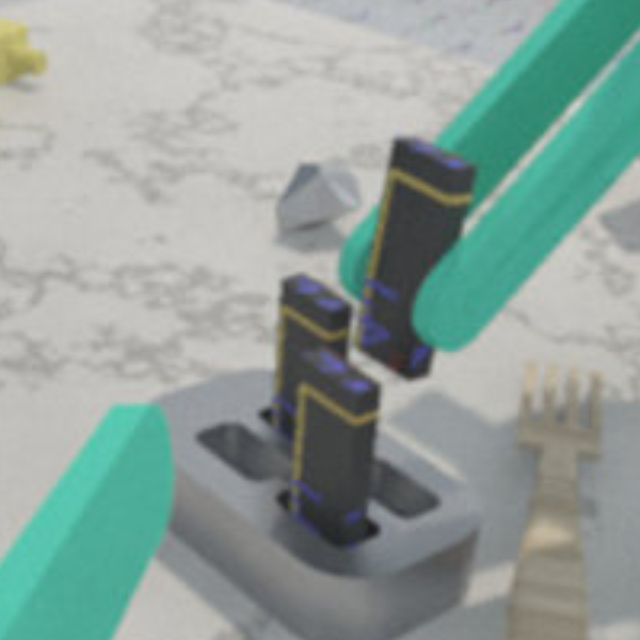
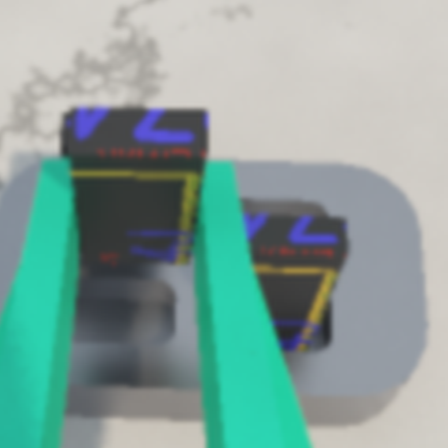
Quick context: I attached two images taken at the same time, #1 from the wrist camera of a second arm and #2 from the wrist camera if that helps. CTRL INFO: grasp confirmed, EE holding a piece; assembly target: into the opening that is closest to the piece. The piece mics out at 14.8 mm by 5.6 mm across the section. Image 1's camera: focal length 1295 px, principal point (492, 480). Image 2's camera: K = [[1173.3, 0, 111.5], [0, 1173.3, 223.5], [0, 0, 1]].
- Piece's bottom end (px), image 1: (390, 361)
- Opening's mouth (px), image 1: (389, 486)
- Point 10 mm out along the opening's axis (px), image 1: (395, 441)
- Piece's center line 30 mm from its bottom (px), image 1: (425, 199)
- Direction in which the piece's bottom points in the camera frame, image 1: [-0.23, 0.85, 0.47]
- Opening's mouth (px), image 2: (111, 310)
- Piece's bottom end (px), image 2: (136, 244)
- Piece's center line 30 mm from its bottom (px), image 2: (137, 160)
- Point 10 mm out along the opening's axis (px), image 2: (110, 285)
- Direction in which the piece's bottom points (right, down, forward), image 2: [0.01, 0.33, 0.94]
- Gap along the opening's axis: 25 mm
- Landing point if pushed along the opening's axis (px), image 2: (134, 311)
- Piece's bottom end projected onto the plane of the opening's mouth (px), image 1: (376, 477)
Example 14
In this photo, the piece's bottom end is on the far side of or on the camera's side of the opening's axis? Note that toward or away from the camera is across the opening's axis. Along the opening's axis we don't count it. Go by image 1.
Far side
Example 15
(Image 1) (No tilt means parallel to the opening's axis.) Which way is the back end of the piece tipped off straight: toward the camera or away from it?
The back end is tipped away from the camera.
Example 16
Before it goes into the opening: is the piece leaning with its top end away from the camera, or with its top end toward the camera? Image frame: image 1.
away
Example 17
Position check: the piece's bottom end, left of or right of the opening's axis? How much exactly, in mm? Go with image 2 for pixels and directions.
Right, 4 mm
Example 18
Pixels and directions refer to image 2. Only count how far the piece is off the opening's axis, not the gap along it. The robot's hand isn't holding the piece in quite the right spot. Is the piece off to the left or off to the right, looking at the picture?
It's off to the right.
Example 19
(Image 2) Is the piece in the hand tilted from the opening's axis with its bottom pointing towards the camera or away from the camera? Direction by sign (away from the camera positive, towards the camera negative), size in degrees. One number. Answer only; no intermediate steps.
+7
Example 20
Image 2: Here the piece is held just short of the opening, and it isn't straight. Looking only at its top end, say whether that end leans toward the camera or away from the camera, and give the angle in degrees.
Toward the camera, 7°
